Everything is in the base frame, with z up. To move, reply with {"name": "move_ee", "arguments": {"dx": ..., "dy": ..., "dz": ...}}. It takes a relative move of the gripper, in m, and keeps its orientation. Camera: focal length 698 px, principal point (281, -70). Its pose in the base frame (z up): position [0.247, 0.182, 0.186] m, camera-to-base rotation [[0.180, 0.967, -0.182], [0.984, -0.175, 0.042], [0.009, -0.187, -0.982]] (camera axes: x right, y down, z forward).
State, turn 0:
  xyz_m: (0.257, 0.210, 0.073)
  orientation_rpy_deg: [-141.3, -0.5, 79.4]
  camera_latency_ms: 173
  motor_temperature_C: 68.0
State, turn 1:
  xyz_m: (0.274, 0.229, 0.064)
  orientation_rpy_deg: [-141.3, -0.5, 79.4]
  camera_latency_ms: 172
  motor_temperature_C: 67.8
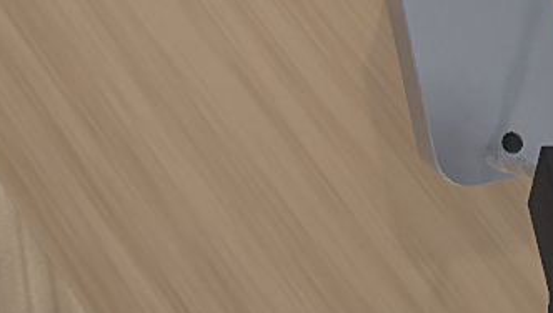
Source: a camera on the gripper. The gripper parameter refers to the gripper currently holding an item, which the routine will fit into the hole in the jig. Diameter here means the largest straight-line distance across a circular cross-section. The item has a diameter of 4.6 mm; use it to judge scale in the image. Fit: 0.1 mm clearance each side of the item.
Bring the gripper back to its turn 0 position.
{"name": "move_ee", "arguments": {"dx": -0.017, "dy": -0.019, "dz": 0.009}}
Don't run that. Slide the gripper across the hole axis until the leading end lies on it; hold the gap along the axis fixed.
{"name": "move_ee", "arguments": {"dx": -0.002, "dy": 0.005, "dz": 0.000}}
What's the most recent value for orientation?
[-141.3, -0.5, 79.4]
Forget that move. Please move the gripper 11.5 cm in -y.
{"name": "move_ee", "arguments": {"dx": 0.000, "dy": -0.115, "dz": 0.000}}
